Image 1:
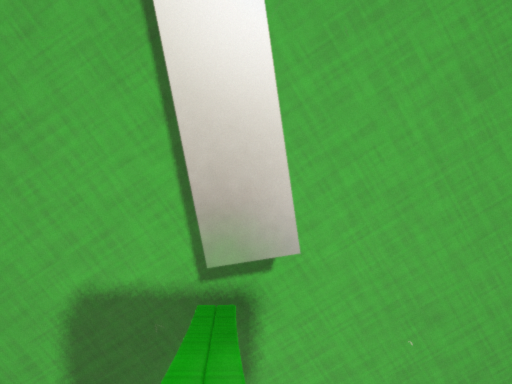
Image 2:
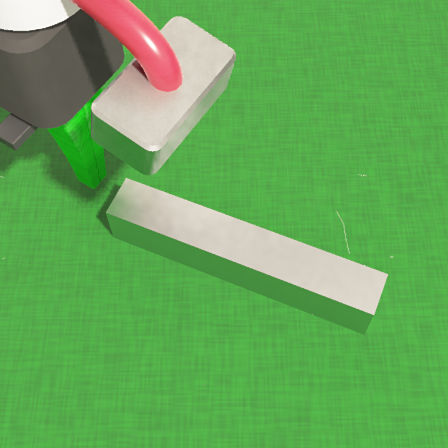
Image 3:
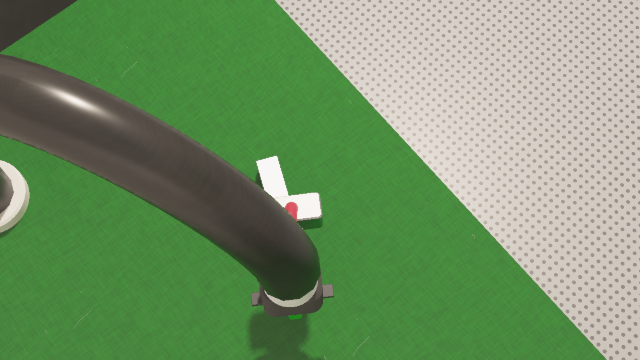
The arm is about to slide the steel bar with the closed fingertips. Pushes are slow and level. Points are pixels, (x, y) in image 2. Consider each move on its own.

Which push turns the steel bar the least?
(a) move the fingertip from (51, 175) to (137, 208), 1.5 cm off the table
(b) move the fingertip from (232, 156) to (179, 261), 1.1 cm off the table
(a)

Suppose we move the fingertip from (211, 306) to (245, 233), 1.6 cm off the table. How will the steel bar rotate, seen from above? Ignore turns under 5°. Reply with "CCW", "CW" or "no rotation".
CW

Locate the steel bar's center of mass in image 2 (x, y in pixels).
(242, 254)
